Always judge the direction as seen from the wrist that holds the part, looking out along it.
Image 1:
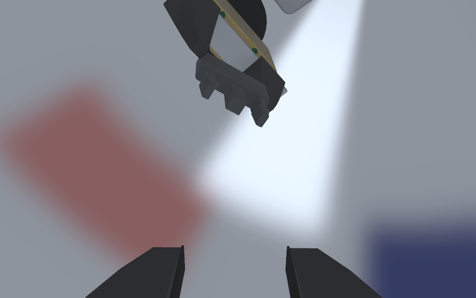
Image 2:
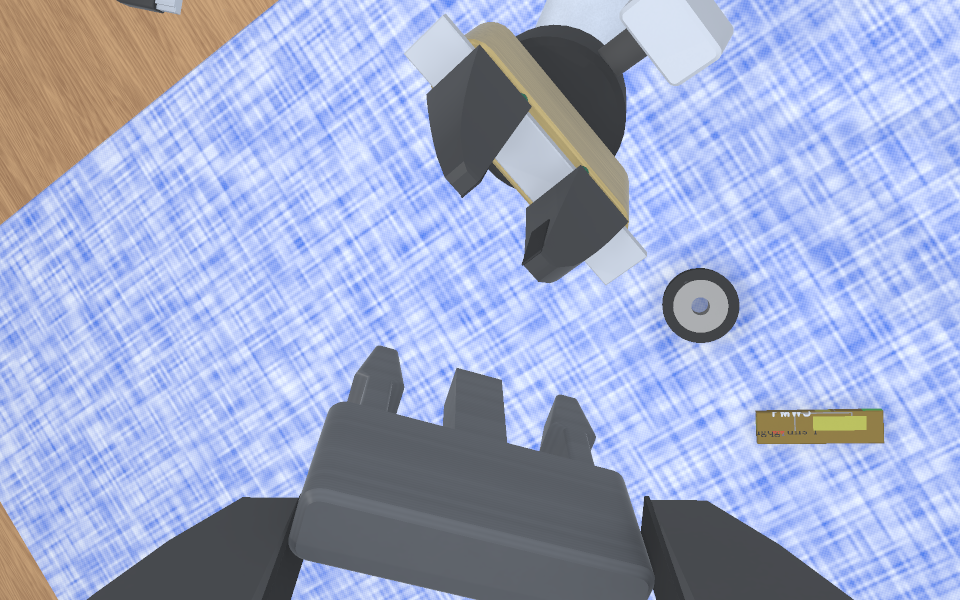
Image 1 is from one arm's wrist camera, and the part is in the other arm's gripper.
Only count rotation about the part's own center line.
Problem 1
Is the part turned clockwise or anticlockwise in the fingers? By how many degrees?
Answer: 17° clockwise

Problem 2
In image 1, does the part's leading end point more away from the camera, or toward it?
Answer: toward
